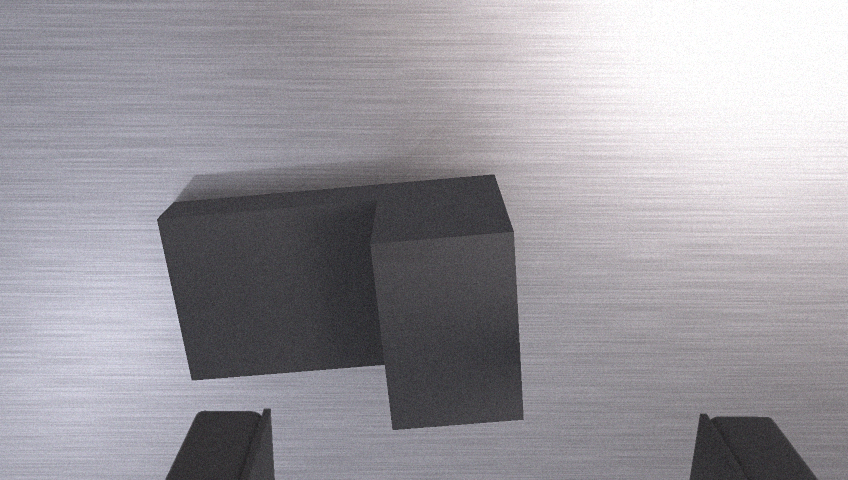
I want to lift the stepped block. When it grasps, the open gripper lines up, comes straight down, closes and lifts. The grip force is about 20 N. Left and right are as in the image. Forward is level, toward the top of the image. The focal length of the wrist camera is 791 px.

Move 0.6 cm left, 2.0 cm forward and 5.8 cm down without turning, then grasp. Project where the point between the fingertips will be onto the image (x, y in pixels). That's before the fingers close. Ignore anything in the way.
[433, 199]

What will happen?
It's held firmly, and lifts cleanly.
